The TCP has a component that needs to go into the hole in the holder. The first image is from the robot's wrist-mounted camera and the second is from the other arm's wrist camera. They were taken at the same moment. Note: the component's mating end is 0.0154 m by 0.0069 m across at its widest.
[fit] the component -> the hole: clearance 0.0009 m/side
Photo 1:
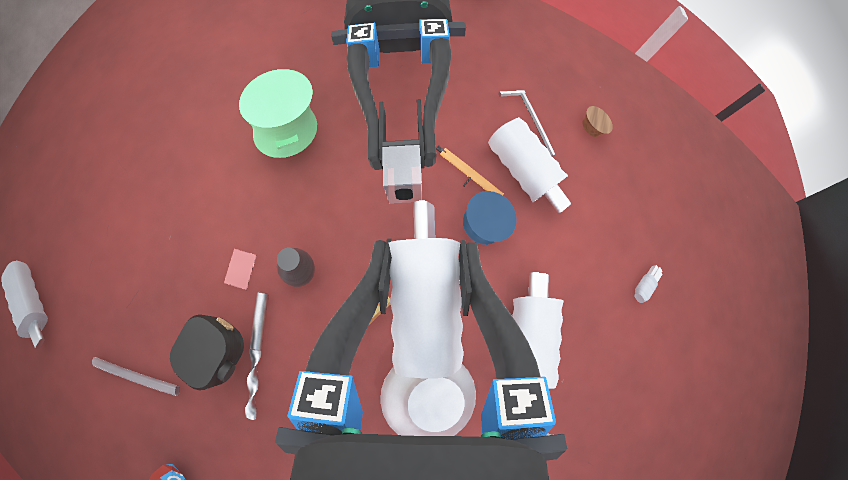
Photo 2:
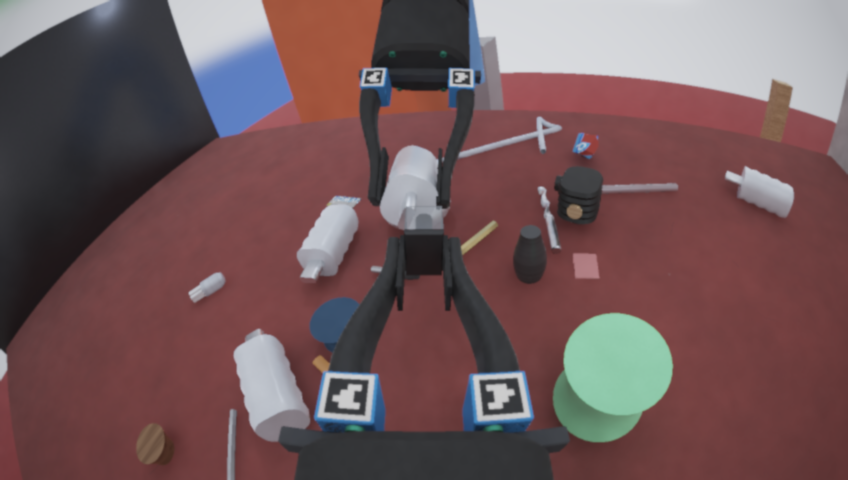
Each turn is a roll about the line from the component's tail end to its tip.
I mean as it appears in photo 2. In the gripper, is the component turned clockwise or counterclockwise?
clockwise

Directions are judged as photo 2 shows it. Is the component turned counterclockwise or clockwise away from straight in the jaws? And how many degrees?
21° clockwise

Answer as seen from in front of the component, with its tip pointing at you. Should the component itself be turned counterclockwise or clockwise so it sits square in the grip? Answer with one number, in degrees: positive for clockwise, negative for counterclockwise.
-21

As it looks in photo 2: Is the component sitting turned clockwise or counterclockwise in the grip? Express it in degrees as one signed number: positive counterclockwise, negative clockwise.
-21
